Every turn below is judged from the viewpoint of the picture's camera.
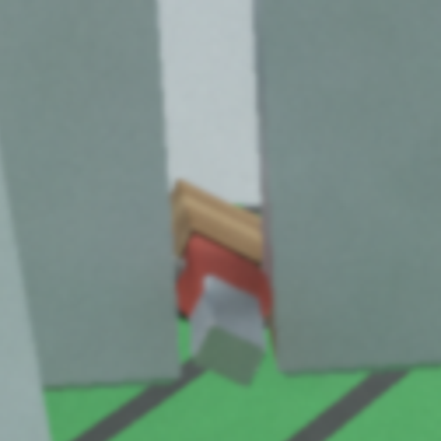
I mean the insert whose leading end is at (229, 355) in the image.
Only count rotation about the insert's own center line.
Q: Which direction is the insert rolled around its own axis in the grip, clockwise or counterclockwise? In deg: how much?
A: Clockwise, 29 deg

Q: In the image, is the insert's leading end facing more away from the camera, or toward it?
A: Toward
